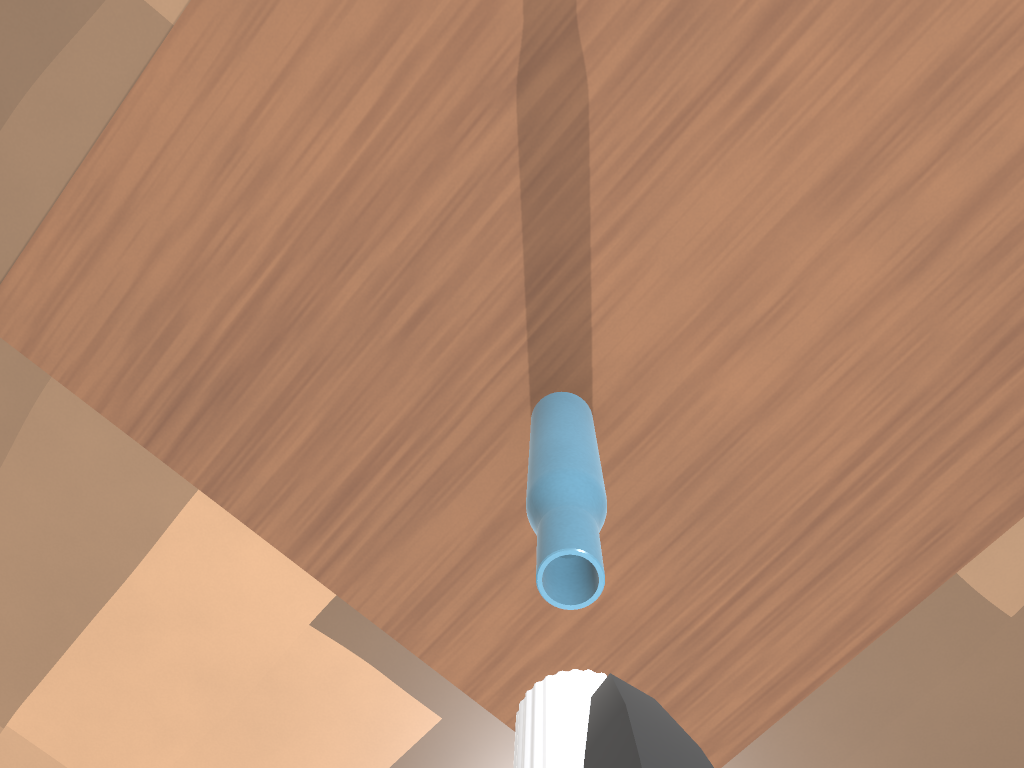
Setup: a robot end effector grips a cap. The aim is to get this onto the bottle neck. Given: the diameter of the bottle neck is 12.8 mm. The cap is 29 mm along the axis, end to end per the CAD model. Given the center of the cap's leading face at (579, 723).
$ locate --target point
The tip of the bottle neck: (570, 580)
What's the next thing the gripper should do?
It's lined up and straight, so push it straight on.
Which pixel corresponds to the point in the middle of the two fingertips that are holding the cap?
(575, 750)
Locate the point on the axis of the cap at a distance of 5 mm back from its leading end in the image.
(580, 749)
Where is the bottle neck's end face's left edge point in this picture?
(535, 581)
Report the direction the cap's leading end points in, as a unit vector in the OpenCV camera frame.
[0.05, -0.27, 0.96]
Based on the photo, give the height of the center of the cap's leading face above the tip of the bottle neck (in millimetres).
38
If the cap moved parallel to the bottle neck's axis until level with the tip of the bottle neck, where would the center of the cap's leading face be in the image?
(571, 579)
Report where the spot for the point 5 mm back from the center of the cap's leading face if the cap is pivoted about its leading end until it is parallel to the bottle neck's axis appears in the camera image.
(580, 749)
